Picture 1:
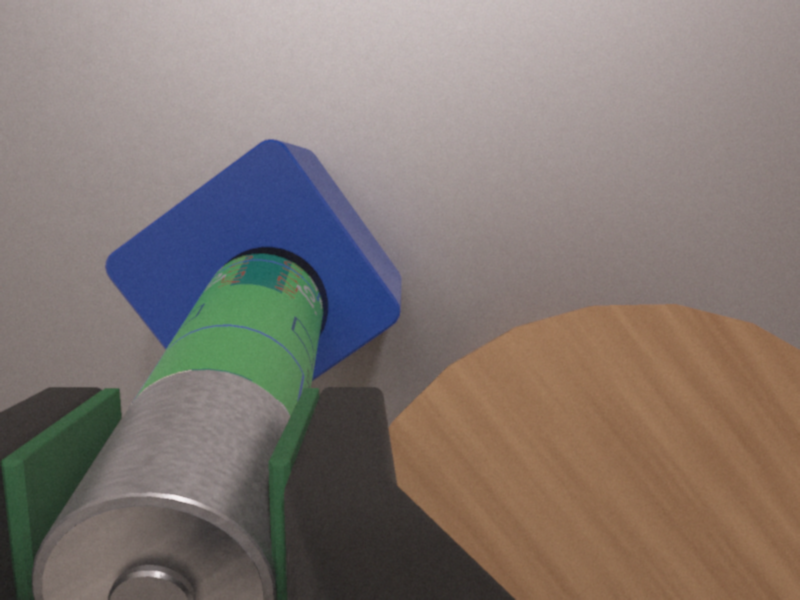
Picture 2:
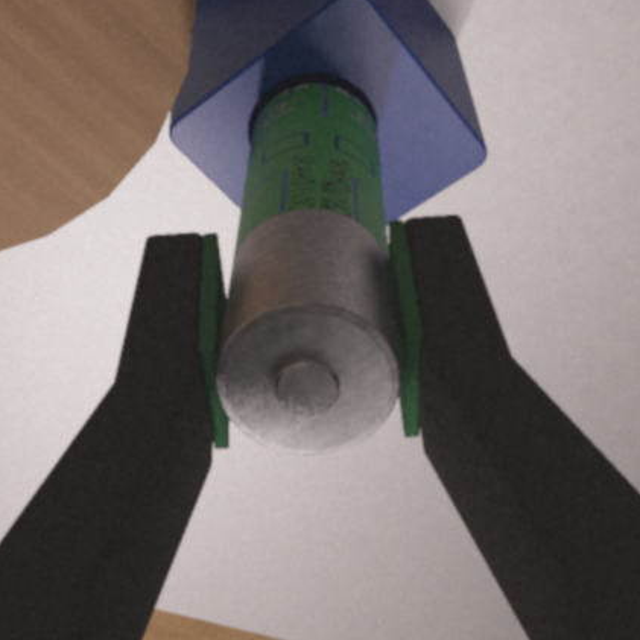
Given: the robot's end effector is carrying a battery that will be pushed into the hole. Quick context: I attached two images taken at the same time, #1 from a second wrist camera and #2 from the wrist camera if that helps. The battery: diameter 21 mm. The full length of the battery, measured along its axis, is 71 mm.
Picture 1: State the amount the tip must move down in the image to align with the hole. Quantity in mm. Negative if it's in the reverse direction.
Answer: 0
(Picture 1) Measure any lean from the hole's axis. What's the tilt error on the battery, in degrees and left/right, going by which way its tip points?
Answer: 3° left
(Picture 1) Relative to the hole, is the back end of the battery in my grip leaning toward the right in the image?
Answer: Yes
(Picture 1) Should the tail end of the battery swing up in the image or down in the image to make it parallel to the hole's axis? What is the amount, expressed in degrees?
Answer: 10° up
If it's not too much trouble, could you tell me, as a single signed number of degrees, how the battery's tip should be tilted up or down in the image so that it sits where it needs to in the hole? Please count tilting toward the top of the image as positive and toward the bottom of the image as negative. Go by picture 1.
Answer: -10°
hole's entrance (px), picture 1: (268, 306)
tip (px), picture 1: (263, 309)
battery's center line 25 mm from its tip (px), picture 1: (240, 370)
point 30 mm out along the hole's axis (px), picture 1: (229, 343)
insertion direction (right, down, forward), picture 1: [0.00, -0.18, 0.98]
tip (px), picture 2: (314, 145)
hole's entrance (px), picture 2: (312, 132)
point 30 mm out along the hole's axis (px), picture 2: (321, 241)
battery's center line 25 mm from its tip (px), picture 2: (312, 210)
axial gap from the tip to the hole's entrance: 4 mm
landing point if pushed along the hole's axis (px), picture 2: (313, 132)
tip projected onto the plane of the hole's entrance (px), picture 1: (268, 305)
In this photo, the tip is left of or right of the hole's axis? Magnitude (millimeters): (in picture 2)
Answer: 0 mm
